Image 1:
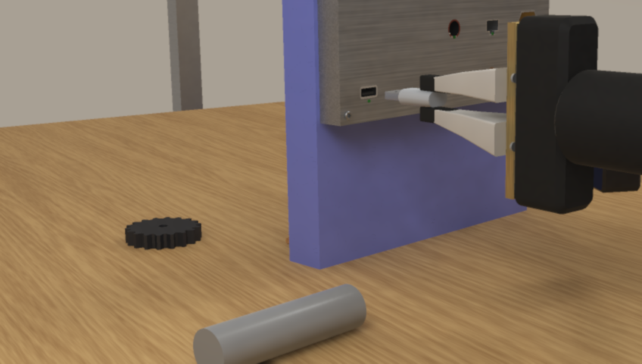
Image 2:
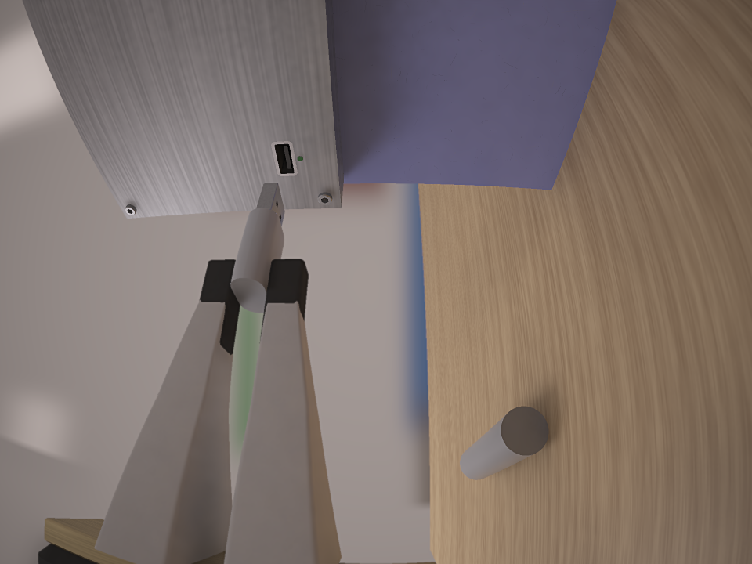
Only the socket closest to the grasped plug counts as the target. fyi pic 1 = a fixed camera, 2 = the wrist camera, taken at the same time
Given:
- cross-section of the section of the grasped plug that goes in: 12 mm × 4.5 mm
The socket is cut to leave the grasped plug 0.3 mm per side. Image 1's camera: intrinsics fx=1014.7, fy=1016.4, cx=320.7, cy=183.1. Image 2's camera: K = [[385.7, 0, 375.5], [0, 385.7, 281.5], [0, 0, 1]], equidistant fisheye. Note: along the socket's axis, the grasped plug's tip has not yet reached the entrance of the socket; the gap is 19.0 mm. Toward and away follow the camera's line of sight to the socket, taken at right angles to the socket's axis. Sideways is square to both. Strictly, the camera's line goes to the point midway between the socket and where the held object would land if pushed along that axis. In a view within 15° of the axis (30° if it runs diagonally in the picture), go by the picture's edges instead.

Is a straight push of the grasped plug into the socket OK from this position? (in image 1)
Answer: Yes. It's lined up and straight, so slide it straight in.
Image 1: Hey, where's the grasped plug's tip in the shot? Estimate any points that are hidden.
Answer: (391, 94)
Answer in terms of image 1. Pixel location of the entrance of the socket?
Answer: (368, 92)
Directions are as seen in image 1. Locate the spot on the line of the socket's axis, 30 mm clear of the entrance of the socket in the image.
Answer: (406, 95)
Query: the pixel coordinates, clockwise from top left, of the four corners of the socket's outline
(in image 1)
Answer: (361, 88), (376, 86), (376, 95), (361, 97)
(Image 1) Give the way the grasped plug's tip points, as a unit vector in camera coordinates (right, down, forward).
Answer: [-0.68, -0.13, 0.72]
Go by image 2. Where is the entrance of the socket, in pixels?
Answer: (284, 159)
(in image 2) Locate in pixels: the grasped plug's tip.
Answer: (274, 197)
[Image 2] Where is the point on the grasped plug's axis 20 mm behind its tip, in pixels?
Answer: (261, 249)
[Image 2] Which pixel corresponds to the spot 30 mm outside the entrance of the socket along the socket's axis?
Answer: (267, 224)
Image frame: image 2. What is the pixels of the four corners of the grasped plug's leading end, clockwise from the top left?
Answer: (263, 182), (278, 182), (285, 211), (271, 212)
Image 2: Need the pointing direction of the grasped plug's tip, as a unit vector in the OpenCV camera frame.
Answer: [0.00, -0.82, 0.57]
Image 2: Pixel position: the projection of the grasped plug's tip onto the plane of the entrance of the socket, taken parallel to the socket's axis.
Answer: (284, 159)
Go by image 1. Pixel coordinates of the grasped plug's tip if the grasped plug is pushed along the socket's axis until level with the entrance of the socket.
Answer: (368, 92)
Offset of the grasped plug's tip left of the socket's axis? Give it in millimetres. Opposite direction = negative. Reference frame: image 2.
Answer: 0
